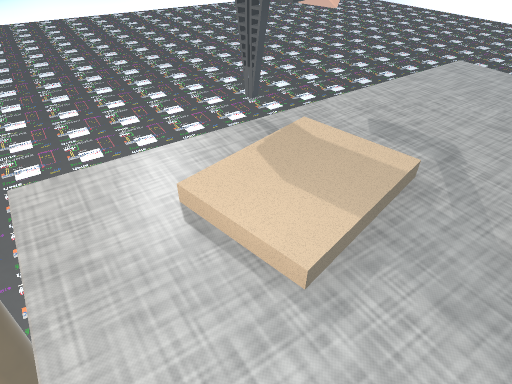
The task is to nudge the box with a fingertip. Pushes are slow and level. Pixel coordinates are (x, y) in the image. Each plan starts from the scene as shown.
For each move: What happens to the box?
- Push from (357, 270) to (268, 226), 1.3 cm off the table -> It slides, and turns clockwise by about 25° (seen from above).
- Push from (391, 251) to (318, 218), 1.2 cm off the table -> It slides, and turns clockwise by about 10° (seen from above).
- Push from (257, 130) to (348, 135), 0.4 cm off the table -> It slides, and turns clockwise by about 20° (seen from above).
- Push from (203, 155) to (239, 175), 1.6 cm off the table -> It slides, and turns counterclockwise by about 10° (seen from above).
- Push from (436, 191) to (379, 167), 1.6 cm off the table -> It slides, and turns counterclockwise by about 10° (seen from above).
